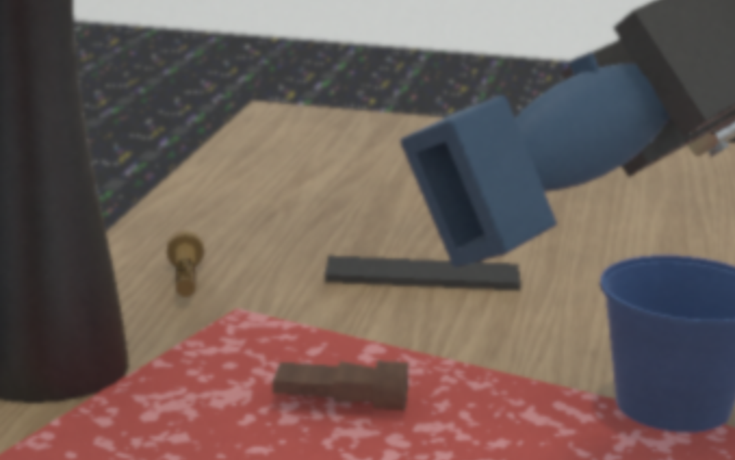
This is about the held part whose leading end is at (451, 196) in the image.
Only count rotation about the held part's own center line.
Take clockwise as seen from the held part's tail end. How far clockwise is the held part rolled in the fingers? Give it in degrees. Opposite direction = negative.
-15

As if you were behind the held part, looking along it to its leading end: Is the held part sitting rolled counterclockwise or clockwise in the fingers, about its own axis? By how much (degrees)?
15° counterclockwise

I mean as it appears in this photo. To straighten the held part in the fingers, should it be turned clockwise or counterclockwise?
Counterclockwise
